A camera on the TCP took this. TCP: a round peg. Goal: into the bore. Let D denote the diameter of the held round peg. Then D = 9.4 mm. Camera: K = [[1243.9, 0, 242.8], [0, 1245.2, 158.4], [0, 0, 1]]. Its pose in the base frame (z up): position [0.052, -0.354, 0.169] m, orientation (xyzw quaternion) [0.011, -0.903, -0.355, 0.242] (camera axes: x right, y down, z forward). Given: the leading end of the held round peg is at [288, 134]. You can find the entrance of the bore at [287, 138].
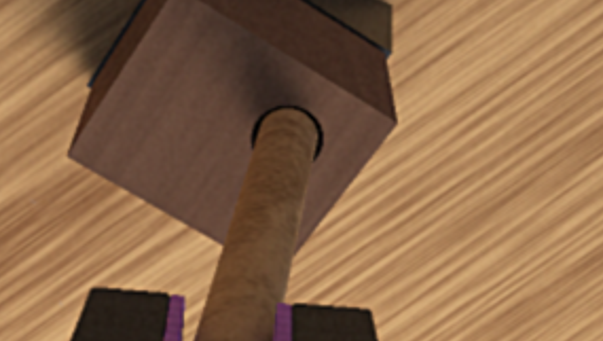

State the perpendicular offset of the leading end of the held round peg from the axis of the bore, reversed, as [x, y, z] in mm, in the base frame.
[0.1, 1.0, 0.2]
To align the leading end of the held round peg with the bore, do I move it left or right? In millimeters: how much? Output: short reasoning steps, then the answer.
Tip at [288, 134], bore at [287, 138]
Gap along the axis ≈ 0.6 mm
Pushed straight in, it lands at [288, 133]
Its miss has a component of 1.0 px right
Scale that way ≈ 6.12 px/mm
Offset = 1.0 / 6.12 = 0.2 mm
Answer: 0.2 mm left
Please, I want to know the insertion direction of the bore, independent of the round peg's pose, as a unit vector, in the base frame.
[-0.50, 0.23, -0.84]
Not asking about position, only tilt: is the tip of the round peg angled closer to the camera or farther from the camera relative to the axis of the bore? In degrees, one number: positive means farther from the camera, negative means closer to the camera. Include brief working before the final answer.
Tip at [288, 134]
50 mm back along its center line: [250, 283]
If it were straight, that would be at [287, 304]
The difference has a component of 19.2 px closer to the camera
At about 6.69 px/mm, that's 19.2 / 6.69 = 2.9 mm
Its tail end leans asin(2.9 / 50) = 3° that way, so its tip points farther from the camera
Answer: 3
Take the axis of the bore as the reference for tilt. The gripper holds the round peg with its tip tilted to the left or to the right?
The tip is tilted to the right.
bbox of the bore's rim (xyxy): [250, 105, 324, 171]
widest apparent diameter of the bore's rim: 73 px
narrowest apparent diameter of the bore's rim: 66 px
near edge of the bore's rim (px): [287, 105]
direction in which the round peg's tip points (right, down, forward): [0.13, -0.39, 0.91]
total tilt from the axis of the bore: 6°
